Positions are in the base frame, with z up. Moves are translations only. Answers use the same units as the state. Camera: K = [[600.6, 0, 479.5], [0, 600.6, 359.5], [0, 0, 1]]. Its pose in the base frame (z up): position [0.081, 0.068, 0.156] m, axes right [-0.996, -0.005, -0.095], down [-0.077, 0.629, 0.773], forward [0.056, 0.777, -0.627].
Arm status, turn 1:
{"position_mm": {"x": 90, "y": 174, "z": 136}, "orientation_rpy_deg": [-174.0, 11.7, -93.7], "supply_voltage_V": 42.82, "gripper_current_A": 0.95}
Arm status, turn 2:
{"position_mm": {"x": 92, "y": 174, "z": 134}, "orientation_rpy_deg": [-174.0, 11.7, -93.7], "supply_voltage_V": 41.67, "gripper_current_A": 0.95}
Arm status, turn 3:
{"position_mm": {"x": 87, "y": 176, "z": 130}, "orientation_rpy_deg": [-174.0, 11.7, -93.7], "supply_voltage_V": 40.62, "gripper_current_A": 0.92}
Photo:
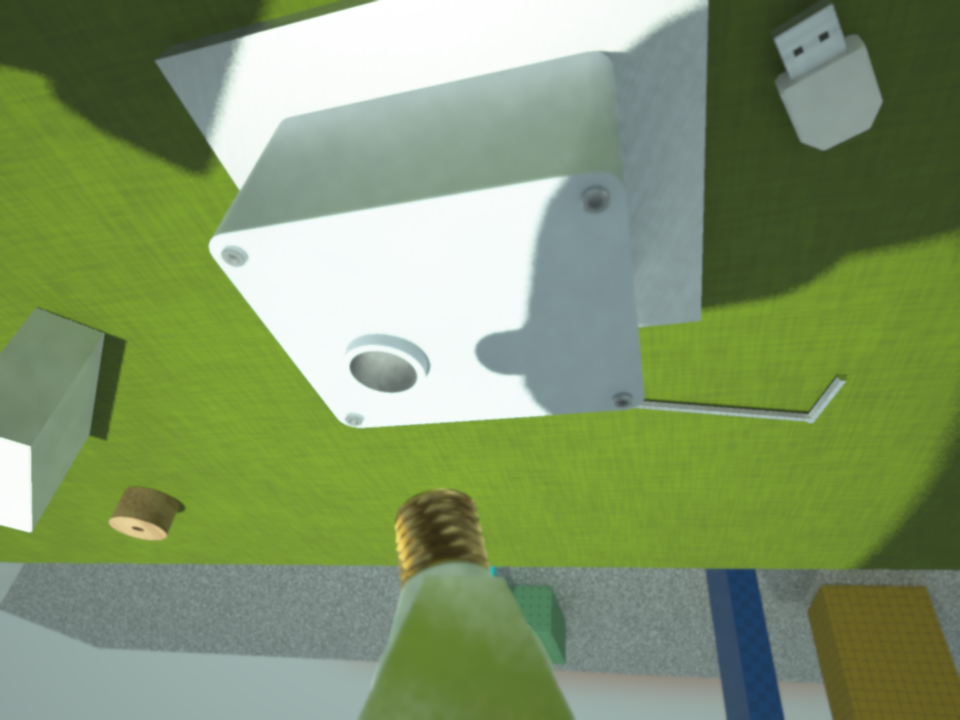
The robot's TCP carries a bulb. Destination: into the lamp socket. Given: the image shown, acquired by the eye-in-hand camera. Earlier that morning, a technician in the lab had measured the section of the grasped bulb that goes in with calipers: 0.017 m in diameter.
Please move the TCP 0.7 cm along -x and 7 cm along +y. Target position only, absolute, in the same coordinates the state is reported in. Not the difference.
{"x": 80, "y": 246, "z": 130}
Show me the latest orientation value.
[-174.0, 11.7, -93.7]
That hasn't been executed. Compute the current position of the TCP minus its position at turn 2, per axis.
{"x": -5, "y": 2, "z": -4}
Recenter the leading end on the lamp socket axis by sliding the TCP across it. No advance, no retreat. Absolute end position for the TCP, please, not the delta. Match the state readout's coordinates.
{"x": 106, "y": 183, "z": 130}
